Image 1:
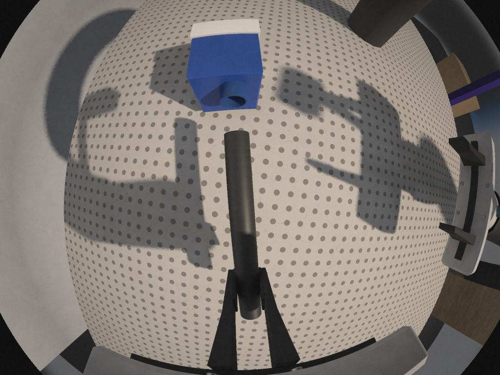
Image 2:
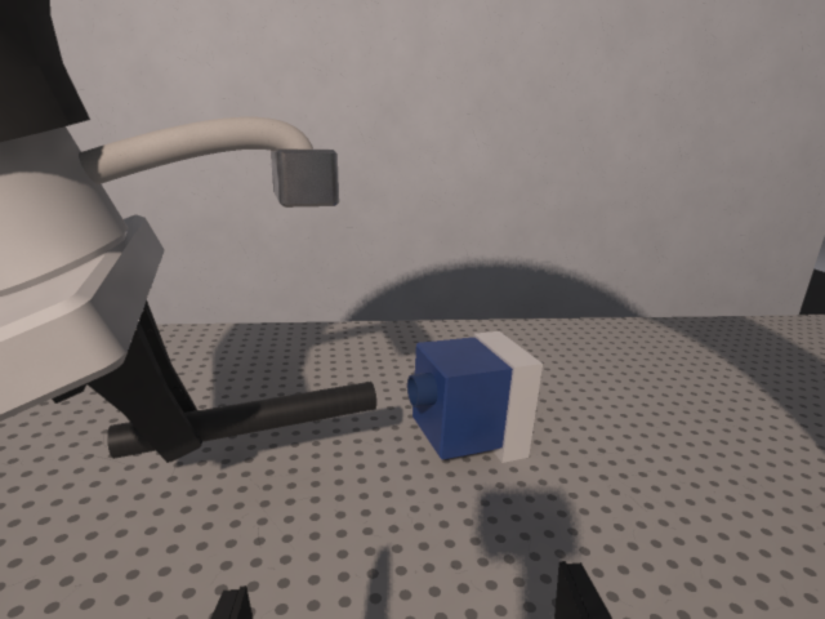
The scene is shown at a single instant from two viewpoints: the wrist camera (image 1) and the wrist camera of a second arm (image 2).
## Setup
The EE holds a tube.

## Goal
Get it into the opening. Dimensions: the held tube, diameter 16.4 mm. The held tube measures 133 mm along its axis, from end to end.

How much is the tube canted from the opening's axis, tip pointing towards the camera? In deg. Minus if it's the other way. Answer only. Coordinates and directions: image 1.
2
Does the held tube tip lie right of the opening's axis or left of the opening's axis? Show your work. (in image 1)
Tip at (236, 134), opening at (233, 102)
Gap along the axis ≈ 25.0 mm
Pushed straight in, it lands at (235, 100)
Its miss has a component of 1.6 px right
Scale that way ≈ 1.45 px/mm
Offset = 1.6 / 1.45 = 1.1 mm
Answer: right
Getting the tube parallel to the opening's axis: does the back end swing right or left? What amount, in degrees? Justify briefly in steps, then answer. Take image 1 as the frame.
Tip at (236, 134)
50 mm back along its center line: (241, 211)
If it were straight, that would be at (240, 212)
The difference has a component of 0.9 px right
At about 1.59 px/mm, that's 0.9 / 1.59 = 0.6 mm
Its back end leans asin(0.6 / 50) = 1° that way, so its tip points left
Answer: left, 1 deg
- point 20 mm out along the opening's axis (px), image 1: (234, 128)
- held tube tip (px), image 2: (372, 395)
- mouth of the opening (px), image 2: (412, 391)
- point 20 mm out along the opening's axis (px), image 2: (380, 395)
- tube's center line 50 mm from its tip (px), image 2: (284, 411)
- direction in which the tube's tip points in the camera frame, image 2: [0.93, -0.12, 0.35]
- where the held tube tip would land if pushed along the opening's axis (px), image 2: (413, 389)
